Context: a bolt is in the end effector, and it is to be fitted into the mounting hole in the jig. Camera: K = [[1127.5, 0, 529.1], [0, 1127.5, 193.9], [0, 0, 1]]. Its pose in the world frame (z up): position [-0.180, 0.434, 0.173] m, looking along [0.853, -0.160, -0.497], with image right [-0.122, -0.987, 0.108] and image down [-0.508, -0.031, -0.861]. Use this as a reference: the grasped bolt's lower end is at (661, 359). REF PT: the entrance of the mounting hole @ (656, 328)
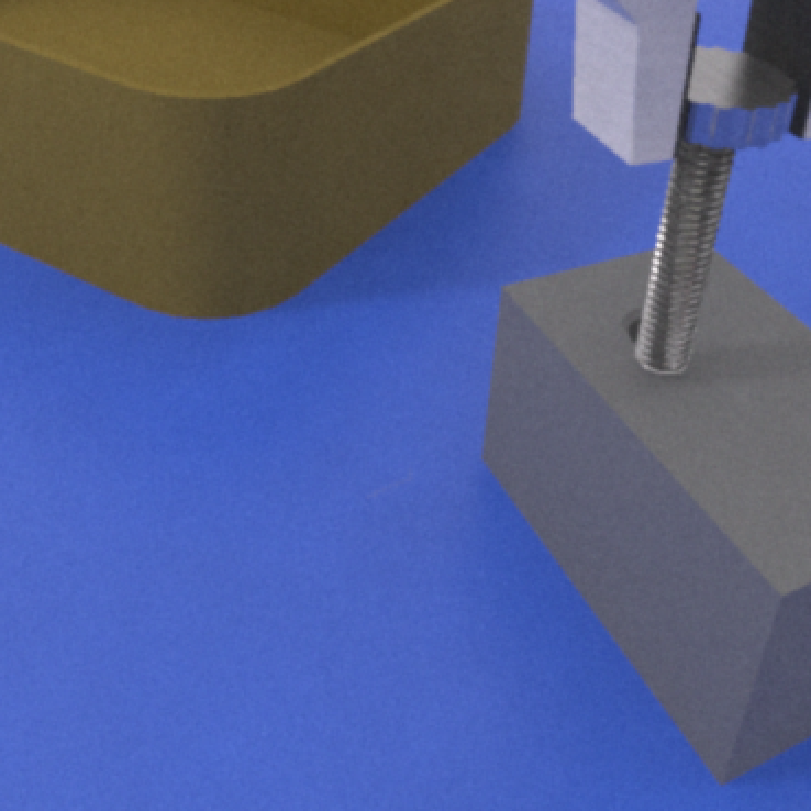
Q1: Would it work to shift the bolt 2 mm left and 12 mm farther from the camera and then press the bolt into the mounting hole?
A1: Yes. It's already straight, so go ahead.
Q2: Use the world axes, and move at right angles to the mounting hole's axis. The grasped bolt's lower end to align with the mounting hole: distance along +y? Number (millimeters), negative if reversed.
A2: -2
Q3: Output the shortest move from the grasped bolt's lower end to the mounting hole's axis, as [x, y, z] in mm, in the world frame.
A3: [12.2, -2.3, 0.0]
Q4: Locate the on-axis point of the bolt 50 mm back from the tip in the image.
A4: (713, 111)
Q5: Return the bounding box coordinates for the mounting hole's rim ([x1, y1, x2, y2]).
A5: [628, 311, 685, 346]
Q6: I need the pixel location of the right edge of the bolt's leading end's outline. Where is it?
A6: (687, 365)
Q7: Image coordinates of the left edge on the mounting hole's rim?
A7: (628, 322)
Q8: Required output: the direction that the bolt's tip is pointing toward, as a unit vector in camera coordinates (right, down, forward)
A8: [-0.11, 0.86, 0.50]
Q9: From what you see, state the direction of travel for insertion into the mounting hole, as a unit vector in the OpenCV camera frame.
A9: [-0.11, 0.86, 0.50]
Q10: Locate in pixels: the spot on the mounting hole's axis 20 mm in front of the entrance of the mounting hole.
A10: (674, 241)
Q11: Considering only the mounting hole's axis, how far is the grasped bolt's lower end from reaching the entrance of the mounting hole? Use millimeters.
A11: 2 mm
